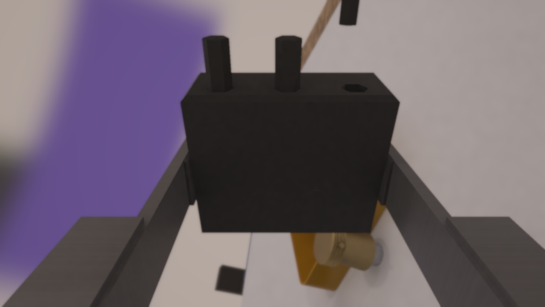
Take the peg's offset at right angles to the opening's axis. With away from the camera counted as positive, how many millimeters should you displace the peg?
-39 mm

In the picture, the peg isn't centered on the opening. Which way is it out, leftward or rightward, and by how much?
Leftward, 5 mm

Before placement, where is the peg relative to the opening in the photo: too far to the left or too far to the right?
It's too far to the left.

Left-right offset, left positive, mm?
5 mm
